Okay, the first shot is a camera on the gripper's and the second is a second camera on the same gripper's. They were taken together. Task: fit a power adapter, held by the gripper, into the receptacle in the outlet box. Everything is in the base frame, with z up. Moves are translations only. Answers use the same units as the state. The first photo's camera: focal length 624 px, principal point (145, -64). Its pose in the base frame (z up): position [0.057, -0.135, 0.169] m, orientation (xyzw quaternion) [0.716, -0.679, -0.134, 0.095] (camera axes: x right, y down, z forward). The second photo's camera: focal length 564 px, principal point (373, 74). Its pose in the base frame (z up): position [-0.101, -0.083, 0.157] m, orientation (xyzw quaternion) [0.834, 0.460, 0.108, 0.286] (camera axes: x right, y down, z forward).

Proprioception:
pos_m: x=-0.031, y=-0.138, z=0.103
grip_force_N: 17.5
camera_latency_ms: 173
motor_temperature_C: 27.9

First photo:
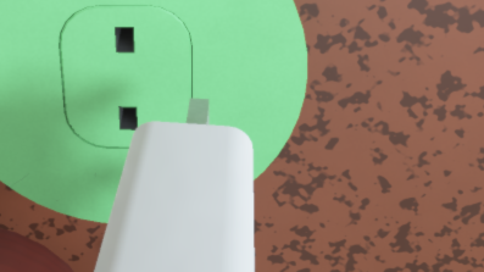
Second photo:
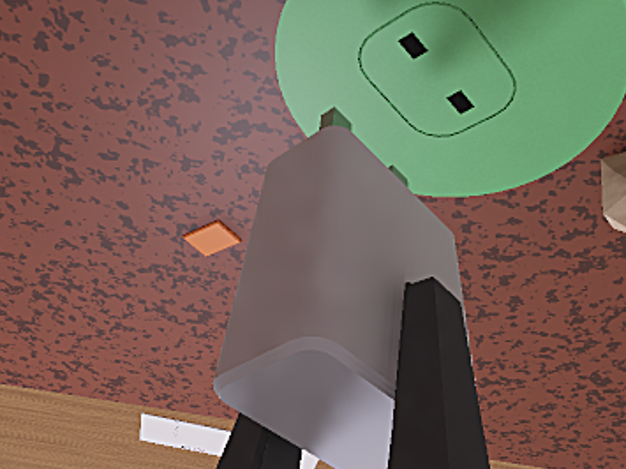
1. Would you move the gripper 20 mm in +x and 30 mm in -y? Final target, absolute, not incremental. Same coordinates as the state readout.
x=-0.011, y=-0.168, z=0.103
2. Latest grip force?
17.5 N
